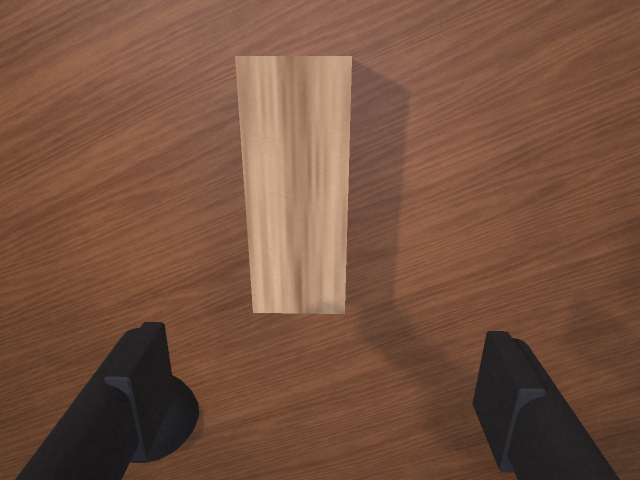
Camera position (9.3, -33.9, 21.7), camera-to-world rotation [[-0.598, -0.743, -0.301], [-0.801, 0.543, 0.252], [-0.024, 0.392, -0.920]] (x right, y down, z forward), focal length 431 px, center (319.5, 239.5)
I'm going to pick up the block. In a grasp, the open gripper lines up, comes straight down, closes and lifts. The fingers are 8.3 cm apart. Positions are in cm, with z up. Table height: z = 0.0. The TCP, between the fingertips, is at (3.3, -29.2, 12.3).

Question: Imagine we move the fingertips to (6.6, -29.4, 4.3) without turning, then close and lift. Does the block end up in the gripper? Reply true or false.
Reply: true

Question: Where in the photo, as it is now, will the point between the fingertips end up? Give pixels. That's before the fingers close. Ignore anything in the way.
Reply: (282, 182)

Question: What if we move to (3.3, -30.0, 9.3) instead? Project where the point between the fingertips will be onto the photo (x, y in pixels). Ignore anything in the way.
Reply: (343, 292)

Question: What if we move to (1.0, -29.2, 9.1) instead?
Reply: (363, 346)
